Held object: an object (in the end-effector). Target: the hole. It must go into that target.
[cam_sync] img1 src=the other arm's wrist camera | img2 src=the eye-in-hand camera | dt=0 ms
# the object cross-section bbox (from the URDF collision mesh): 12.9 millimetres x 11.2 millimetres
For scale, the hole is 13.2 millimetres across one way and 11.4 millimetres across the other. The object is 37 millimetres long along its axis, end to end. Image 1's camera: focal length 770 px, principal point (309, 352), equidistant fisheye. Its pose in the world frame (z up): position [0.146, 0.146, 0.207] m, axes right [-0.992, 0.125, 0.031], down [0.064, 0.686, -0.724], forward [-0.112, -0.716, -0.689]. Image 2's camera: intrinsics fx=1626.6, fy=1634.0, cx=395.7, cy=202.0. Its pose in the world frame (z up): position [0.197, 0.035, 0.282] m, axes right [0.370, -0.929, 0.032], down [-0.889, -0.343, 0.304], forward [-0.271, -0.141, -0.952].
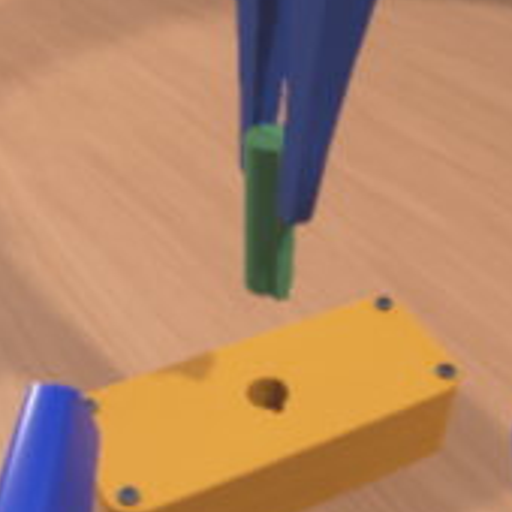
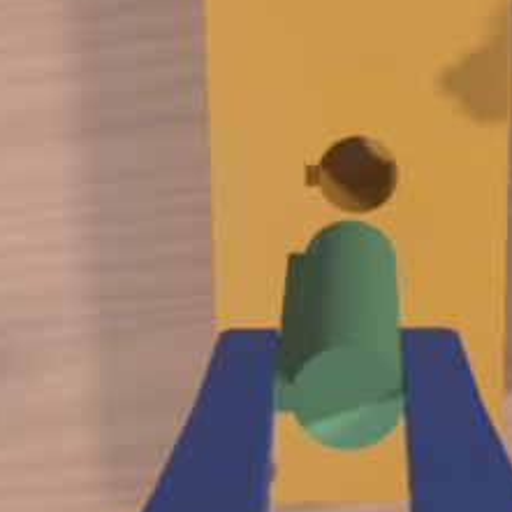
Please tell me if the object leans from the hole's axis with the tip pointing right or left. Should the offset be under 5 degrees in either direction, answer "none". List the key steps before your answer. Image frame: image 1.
Tip at (268, 281)
30 mm back along its center line: (271, 166)
If it were straight, that would be at (267, 166)
The difference has a component of 3.6 px right
At about 4.92 px/mm, that's 3.6 / 4.92 = 0.7 mm
Its tail end leans asin(0.7 / 30) = 1° that way, so its tip points left
=> none
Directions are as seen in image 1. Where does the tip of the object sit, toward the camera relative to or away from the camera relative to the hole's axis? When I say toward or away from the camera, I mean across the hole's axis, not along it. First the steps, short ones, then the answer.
Image 1: tip at (268, 281), hole at (267, 392)
Image 2: tip at (349, 263), hole at (357, 175)
Let g be the gap along the axis, d the offset away from image 1's camera, and s the offset to the right in image 1
s ≈ 0.3 mm
In image 1 it looks 25.0 mm out along the axis: 0.69 g + 0.73 d = 25.0
In image 2 it looks -1.3 mm across the axis (right is positive): 0.89 d - 0.47 s = -1.3
Solving: g = 37.6 mm, d = -1.3 mm
=> Toward
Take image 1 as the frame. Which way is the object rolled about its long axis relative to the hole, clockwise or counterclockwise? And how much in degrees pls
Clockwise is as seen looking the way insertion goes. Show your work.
Across its tip, its midline runs from (245, 288) to (289, 275)
Matched to the hole, that would run from (246, 288) to (289, 275)
So it's rolled about 1° clockwise
=> Clockwise, 1 degree
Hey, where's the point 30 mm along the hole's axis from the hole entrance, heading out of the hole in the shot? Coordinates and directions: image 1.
(267, 304)
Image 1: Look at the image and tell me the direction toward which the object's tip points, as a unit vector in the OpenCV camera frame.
[-0.06, 0.72, 0.69]
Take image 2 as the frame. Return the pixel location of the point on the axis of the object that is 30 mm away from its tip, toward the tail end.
(348, 369)
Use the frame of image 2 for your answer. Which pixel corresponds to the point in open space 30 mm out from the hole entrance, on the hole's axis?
(359, 245)
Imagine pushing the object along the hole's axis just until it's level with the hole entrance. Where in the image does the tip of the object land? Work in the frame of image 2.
(348, 173)
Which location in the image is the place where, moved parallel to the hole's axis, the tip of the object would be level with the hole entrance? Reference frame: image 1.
(268, 395)
